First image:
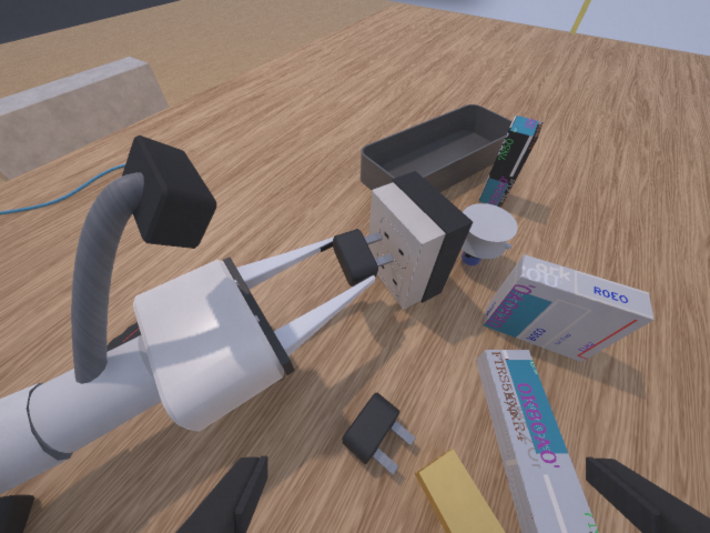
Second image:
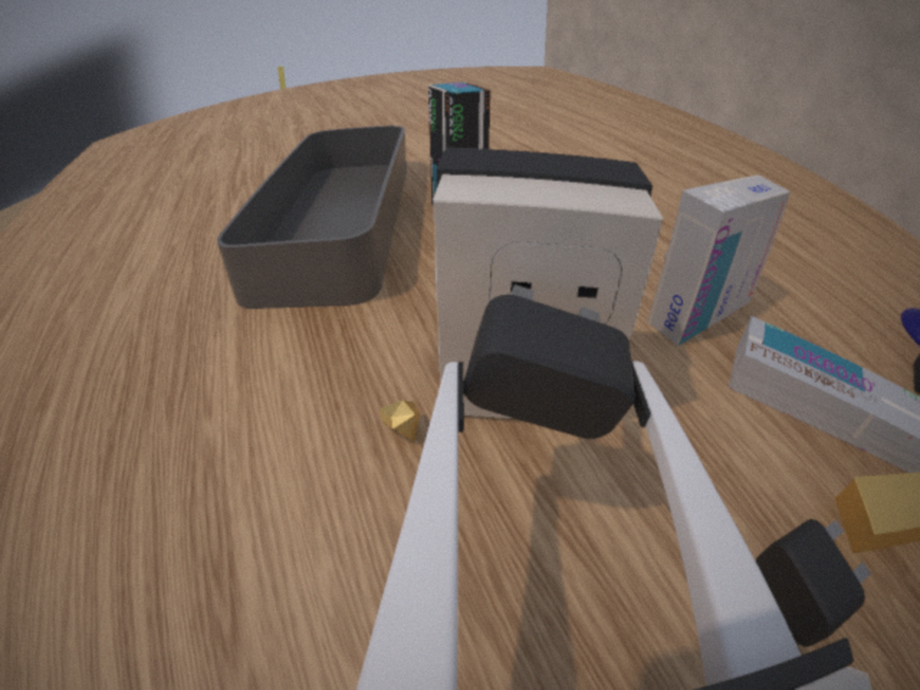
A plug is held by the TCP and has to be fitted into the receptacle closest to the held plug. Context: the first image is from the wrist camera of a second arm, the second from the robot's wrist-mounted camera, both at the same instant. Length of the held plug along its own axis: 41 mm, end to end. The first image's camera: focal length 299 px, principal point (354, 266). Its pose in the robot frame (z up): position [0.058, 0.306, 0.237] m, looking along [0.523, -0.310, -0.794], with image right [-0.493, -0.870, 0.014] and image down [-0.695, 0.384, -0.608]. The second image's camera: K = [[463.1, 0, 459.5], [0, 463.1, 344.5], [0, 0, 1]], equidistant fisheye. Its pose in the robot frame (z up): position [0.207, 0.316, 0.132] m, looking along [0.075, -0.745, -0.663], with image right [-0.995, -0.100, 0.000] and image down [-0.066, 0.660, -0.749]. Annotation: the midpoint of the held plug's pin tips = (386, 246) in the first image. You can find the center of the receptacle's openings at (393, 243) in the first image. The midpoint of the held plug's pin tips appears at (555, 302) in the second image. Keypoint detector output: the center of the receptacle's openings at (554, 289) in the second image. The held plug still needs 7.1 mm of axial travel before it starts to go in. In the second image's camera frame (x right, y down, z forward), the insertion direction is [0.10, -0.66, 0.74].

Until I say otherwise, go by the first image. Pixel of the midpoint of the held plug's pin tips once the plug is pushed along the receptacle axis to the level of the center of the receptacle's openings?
(393, 243)

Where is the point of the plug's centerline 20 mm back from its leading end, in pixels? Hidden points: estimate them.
(365, 253)

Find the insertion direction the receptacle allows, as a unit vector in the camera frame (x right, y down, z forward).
[0.87, -0.38, 0.31]

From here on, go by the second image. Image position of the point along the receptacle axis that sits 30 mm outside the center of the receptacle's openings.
(560, 351)

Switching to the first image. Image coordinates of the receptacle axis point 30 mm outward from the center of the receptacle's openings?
(363, 256)

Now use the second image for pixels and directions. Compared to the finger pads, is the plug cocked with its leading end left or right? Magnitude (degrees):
12° right

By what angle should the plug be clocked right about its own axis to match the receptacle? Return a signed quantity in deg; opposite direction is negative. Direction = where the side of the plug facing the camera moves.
-13

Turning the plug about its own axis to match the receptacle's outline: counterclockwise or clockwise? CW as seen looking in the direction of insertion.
counterclockwise

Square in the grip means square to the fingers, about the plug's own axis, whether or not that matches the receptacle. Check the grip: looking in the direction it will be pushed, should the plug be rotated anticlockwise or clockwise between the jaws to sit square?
It should be rotated anticlockwise between the jaws.

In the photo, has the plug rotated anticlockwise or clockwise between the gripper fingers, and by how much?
It has rotated 13° clockwise between the fingers.

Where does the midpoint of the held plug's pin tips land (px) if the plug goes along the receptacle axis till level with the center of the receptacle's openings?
(554, 289)

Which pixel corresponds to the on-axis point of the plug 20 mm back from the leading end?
(552, 344)

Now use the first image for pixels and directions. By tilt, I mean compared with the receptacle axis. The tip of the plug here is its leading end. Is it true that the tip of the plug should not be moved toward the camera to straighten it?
Yes
